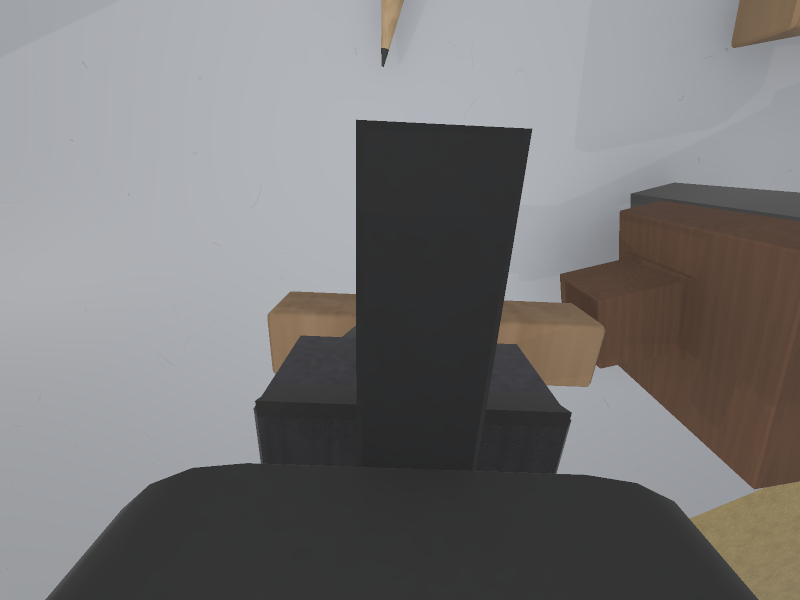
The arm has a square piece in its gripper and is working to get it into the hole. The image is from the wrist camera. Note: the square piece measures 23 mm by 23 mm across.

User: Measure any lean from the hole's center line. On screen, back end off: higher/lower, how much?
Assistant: Higher, 14°
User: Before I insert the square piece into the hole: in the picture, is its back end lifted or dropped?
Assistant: Lifted
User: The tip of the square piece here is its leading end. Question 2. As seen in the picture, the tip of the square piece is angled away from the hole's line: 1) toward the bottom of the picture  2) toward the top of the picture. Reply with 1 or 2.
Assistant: 1
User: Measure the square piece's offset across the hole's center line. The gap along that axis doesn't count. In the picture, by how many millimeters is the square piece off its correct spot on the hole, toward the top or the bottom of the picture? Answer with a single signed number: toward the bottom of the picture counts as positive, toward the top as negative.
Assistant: +9 mm
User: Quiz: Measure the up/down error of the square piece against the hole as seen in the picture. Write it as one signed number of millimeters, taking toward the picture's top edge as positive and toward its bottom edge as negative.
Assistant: -9 mm
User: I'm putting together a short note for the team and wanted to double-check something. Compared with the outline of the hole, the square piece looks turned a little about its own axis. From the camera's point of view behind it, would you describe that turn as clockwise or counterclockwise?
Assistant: Counterclockwise
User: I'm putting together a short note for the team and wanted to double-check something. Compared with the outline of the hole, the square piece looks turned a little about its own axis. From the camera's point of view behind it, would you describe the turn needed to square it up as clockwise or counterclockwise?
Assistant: Clockwise
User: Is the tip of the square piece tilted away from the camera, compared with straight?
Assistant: Yes
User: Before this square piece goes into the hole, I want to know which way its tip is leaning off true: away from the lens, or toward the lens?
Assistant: Away from the lens
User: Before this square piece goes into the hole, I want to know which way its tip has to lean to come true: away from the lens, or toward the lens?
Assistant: Toward the lens
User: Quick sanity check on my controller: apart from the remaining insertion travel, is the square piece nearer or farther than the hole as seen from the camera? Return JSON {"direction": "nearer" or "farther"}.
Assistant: {"direction": "nearer"}
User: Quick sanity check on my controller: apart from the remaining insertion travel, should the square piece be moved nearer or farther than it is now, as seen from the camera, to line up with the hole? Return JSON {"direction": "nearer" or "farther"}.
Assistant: {"direction": "farther"}
